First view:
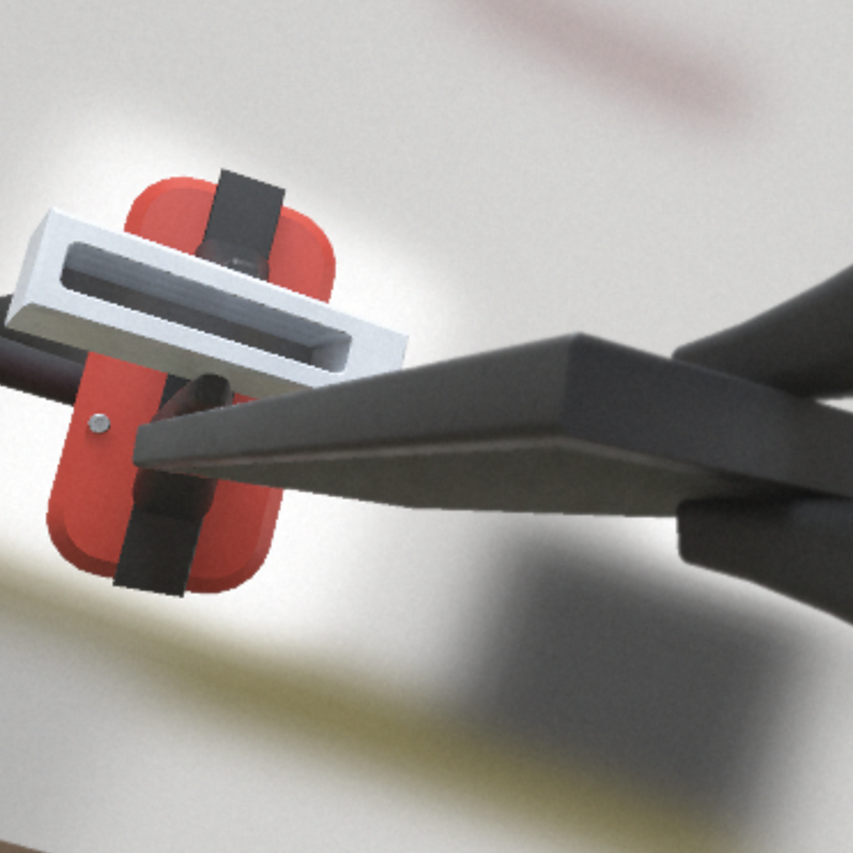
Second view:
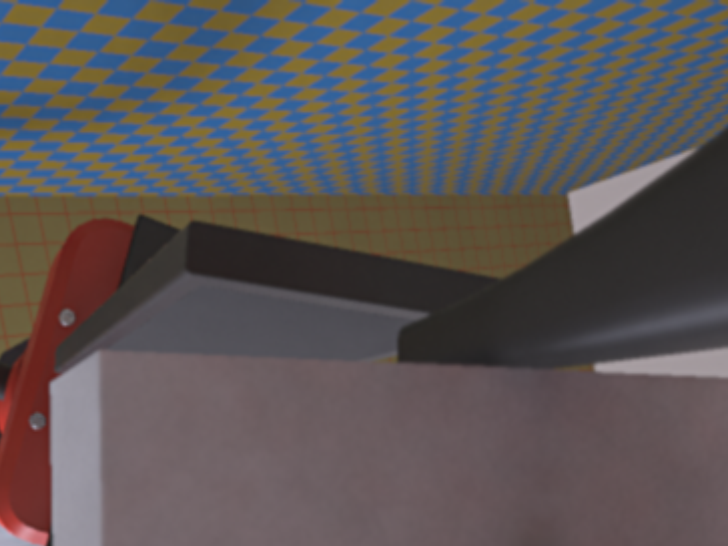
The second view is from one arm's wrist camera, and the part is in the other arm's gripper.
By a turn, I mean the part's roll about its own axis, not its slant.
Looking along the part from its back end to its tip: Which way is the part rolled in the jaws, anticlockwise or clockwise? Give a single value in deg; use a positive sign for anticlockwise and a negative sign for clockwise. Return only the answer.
-11
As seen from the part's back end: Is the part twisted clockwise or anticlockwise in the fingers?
Clockwise
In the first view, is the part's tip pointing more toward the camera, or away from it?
Away
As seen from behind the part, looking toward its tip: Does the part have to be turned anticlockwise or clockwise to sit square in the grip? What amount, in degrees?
11 deg anticlockwise
